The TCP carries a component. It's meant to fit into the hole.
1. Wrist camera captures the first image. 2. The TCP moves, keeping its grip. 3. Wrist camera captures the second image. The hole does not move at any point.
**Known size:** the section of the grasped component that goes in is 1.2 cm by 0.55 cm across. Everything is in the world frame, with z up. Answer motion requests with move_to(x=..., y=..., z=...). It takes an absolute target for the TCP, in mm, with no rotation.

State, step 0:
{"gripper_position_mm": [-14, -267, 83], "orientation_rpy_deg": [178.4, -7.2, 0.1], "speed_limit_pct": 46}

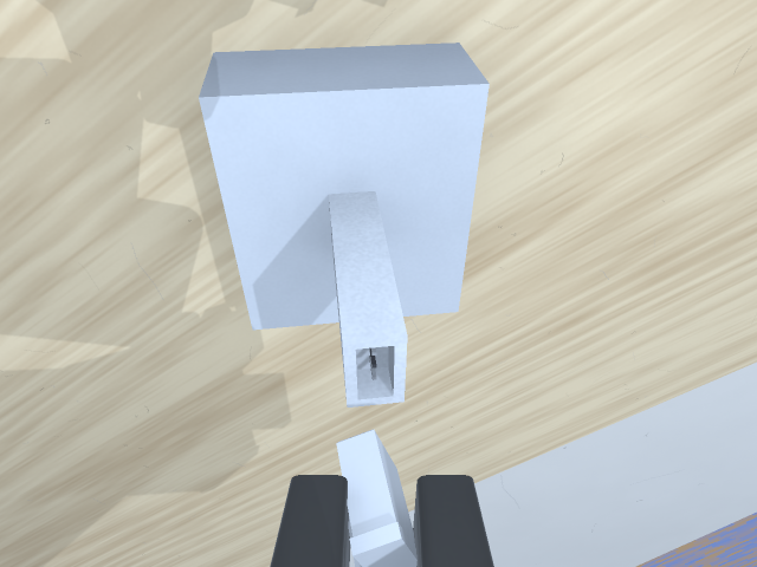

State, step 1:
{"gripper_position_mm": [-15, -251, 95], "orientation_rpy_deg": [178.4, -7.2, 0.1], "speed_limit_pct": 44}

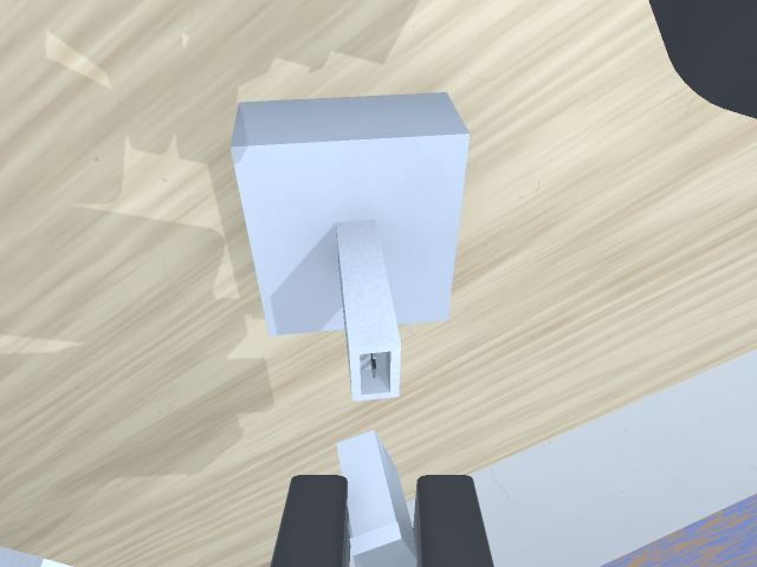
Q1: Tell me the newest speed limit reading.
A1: 44%

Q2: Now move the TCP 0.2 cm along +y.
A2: move_to(x=-15, y=-249, z=95)
